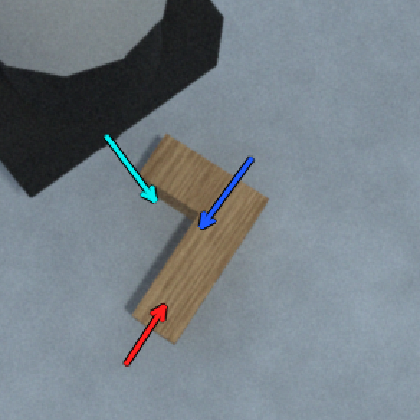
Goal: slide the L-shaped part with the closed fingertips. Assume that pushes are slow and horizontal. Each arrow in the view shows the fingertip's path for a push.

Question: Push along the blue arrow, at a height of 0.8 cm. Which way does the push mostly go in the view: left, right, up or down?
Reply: down

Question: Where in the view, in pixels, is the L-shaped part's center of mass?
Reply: (194, 236)

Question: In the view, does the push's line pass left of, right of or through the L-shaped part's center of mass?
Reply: Through it

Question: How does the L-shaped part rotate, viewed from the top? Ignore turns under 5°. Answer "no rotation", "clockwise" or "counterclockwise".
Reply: no rotation
